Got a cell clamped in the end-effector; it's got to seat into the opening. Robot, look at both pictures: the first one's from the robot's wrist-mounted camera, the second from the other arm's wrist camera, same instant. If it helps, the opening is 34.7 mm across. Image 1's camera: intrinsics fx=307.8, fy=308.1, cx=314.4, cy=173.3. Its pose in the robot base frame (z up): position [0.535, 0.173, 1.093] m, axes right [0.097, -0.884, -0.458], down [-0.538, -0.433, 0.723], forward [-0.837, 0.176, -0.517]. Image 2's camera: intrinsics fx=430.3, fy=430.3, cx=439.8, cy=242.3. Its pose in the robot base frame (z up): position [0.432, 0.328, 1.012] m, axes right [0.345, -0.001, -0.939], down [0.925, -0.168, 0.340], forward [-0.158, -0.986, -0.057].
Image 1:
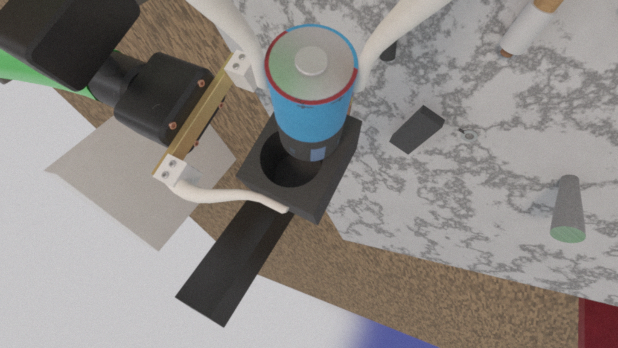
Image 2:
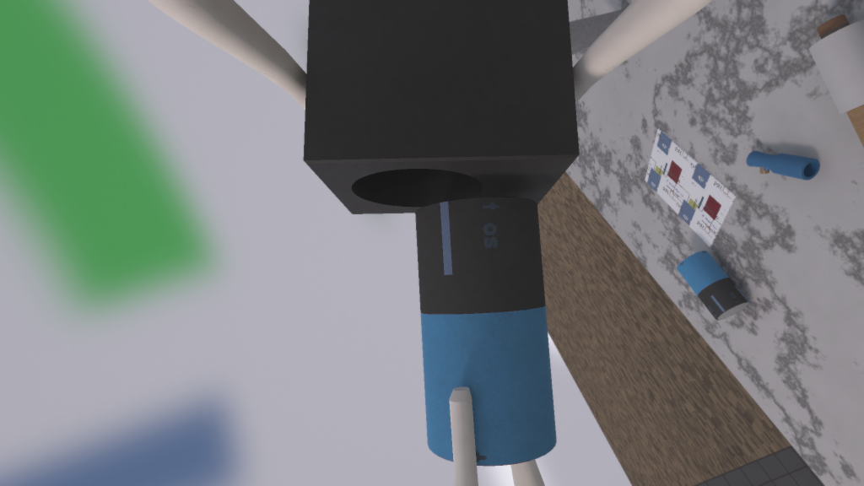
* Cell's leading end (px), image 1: (310, 132)
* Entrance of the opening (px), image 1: (291, 156)
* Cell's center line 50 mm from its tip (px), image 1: (311, 79)
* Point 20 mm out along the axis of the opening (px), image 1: (285, 143)
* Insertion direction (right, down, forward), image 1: [0.06, 0.27, 0.96]
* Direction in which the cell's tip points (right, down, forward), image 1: [-0.02, 0.27, 0.96]
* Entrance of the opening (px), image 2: (417, 190)
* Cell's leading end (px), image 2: (475, 208)
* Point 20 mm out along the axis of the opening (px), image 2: (418, 265)
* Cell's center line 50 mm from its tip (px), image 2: (488, 396)
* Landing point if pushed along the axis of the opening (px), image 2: (475, 193)
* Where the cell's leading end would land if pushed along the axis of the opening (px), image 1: (310, 135)

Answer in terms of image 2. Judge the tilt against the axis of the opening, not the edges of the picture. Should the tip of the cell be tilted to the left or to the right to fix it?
The tip should be tilted to the right.

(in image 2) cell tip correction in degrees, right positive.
2

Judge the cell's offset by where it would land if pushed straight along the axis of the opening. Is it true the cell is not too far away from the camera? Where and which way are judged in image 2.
No

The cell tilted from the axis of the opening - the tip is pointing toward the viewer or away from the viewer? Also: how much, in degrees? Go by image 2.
Toward, 4°

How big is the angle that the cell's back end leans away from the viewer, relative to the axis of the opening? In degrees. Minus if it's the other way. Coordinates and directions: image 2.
4
